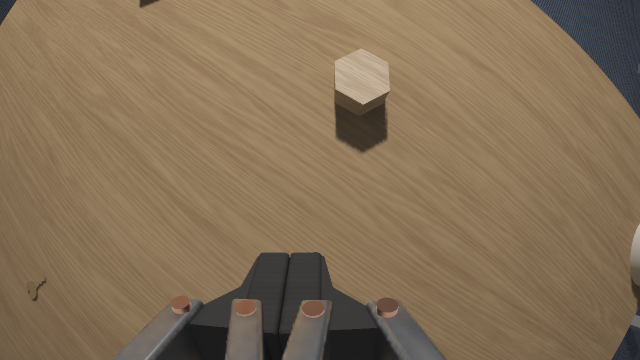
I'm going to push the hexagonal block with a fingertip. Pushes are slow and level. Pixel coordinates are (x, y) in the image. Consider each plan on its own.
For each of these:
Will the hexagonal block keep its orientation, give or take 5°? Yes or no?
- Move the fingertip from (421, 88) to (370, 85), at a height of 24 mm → No
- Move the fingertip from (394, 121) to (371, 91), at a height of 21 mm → Yes
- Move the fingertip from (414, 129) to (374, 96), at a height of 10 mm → Yes
